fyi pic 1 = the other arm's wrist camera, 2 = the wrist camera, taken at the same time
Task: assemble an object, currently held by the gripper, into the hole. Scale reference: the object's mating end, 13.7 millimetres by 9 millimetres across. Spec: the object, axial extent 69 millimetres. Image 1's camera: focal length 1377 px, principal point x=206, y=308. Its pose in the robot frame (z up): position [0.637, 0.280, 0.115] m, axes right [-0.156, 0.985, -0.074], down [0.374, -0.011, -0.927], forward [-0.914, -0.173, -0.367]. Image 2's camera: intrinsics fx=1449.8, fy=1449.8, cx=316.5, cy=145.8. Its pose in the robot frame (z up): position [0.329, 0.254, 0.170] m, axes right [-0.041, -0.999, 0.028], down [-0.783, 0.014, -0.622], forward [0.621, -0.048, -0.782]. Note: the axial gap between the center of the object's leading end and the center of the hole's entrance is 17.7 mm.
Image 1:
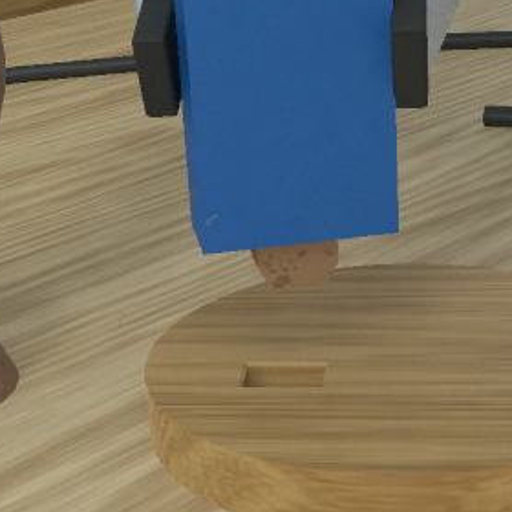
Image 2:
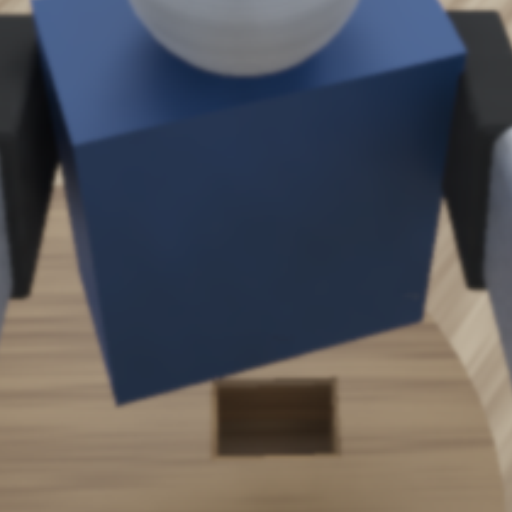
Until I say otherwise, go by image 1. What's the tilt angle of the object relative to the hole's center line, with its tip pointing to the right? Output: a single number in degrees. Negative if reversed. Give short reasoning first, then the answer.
Tip at x=295, y=281
30 mm back along its center line: x=286, y=112
If it were straight, that would be at x=286, y=112
The difference has a component of 0.0 px to the left
At about 6.01 px/mm, that's 0.0 / 6.01 = 0.0 mm
Its top leans asin(0.0 / 30) = 0° that way
=> 0
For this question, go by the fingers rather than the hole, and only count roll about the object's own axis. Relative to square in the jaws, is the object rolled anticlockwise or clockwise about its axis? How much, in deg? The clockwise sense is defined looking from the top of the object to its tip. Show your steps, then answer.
Across its tip, its midline runs from x=268, y=284 to x=321, y=278
Square in the fingers, that would run from x=268, y=281 to x=322, y=280
So it's rolled about 16° anticlockwise
=> Anticlockwise, 16°
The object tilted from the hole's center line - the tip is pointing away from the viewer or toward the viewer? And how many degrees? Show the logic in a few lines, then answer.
Tip at x=295, y=281
30 mm back along its center line: x=286, y=112
If it were straight, that would be at x=286, y=112
The difference has a component of 0.0 px toward the viewer
At about 1.44 px/mm, that's 0.0 / 1.44 = 0.0 mm
Its top leans asin(0.0 / 30) = 0° that way
=> 0°
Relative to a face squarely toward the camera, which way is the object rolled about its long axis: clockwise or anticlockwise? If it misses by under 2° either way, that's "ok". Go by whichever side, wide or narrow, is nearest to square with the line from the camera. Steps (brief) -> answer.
Across its tip, its midline runs from x=268, y=284 to x=321, y=278
Square to the camera, that would run from x=268, y=282 to x=322, y=279
So it's rolled about 10° anticlockwise
=> Anticlockwise
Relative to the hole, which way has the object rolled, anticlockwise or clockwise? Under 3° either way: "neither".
Anticlockwise
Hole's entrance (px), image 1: x=284, y=373
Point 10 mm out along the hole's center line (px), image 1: x=281, y=322
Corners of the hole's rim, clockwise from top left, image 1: x=248, y=363, x=326, y=362, x=321, y=385, x=241, y=385
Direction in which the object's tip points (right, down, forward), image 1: [0.07, 0.93, 0.37]
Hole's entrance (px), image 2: x=275, y=417
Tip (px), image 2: x=250, y=345
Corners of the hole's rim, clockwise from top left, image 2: x=216, y=384, x=332, y=381, x=336, y=452, x=216, y=455
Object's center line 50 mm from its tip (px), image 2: x=246, y=41
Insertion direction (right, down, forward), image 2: [-0.03, 0.62, 0.78]
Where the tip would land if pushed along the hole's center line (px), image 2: x=251, y=420
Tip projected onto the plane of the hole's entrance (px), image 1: x=300, y=373
